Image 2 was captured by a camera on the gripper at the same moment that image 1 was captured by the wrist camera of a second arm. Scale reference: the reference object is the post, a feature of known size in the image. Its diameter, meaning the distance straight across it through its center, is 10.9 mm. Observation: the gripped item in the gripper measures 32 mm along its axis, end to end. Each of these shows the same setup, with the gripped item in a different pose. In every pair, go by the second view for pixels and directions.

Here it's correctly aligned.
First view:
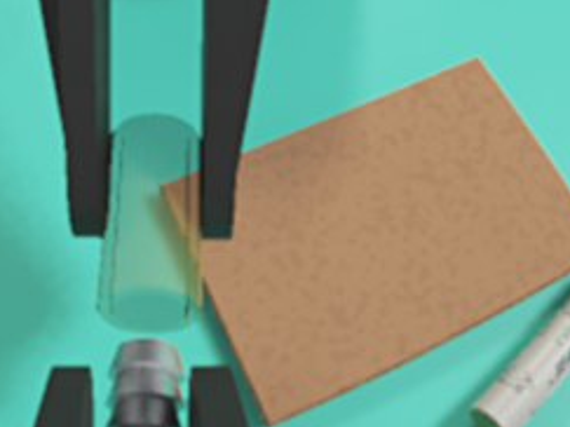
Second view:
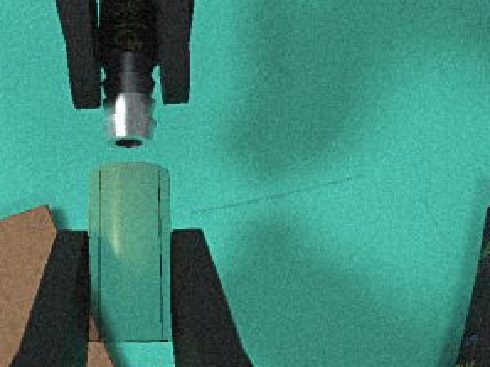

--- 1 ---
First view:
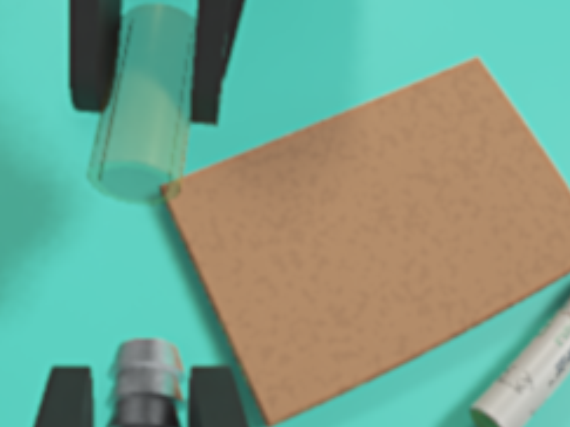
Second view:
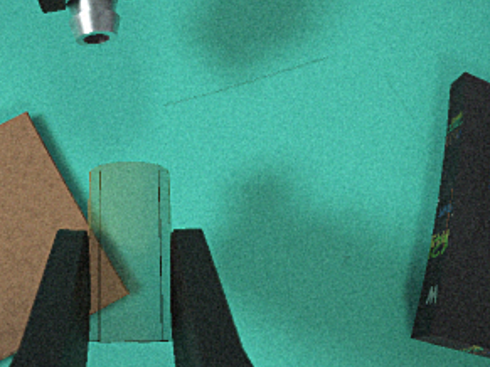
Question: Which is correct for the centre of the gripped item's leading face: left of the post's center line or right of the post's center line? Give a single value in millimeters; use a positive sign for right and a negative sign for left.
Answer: 3.2
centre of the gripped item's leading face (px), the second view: [129, 172]
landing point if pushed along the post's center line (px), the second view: [112, 35]

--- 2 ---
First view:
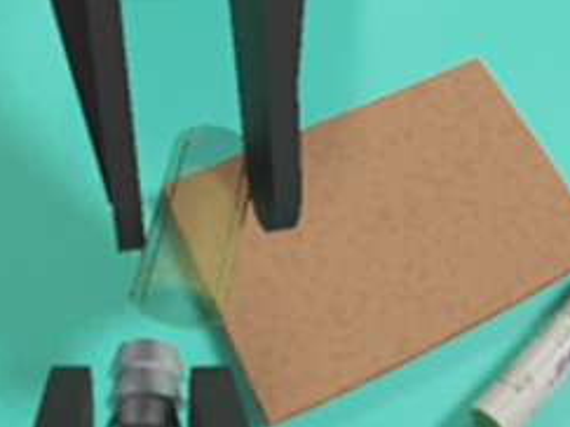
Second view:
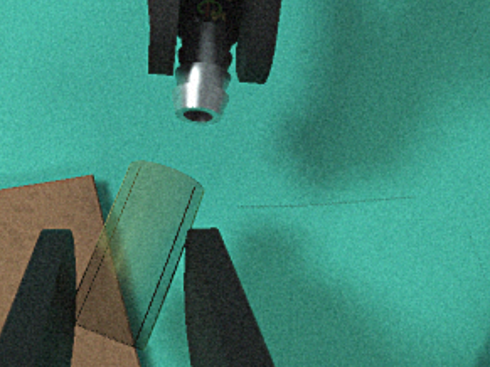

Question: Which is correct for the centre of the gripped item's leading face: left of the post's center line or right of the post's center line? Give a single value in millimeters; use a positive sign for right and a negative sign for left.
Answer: -4.2
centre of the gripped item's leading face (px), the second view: [167, 178]
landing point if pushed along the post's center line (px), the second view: [174, 127]

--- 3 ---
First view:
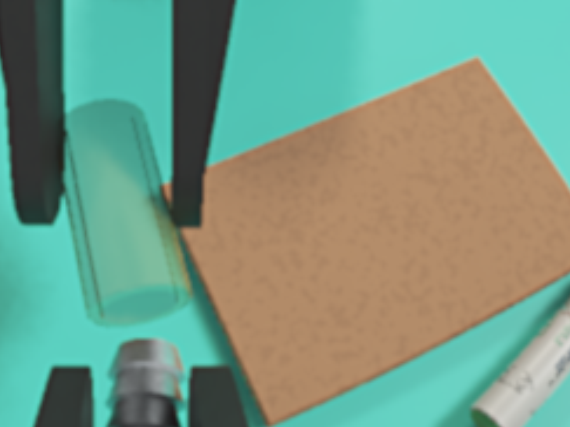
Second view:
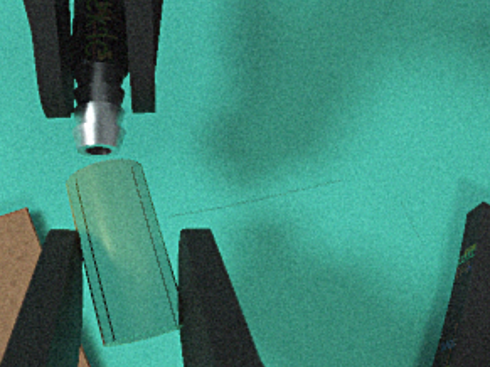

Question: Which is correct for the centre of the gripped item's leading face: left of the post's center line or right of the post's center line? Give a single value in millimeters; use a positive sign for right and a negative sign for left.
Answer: 1.2
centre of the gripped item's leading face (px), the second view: [104, 176]
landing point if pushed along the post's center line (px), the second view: [104, 147]

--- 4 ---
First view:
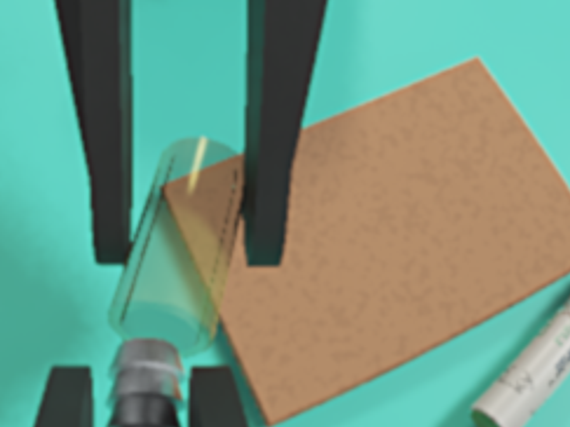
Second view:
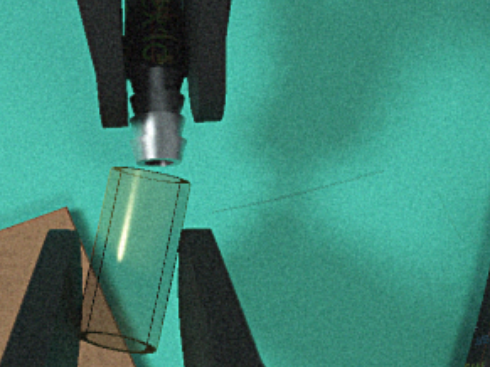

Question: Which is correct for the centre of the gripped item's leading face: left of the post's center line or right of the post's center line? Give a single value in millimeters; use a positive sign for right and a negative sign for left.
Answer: -1.5
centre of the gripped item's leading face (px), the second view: [150, 175]
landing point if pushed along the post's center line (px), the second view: [150, 162]

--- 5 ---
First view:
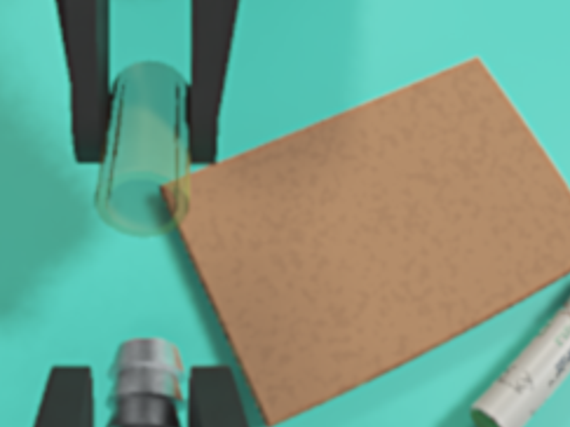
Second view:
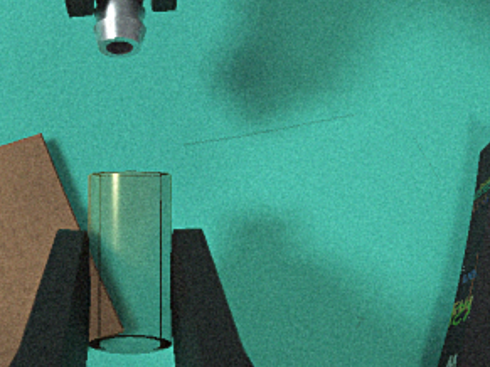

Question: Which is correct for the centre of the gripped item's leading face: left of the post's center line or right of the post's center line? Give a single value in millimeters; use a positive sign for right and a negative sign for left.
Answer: 1.9
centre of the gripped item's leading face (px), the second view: [130, 174]
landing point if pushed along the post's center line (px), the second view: [129, 51]
